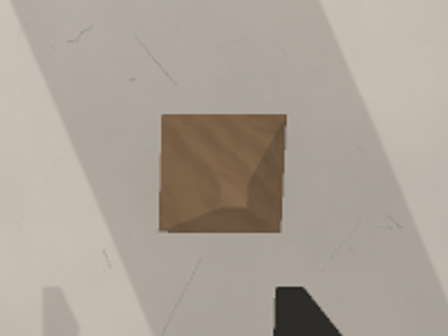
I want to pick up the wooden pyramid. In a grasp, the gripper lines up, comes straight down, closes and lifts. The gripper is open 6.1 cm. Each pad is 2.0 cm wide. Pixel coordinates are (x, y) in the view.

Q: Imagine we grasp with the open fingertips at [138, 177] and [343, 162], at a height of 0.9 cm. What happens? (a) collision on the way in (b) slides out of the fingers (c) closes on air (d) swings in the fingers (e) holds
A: b
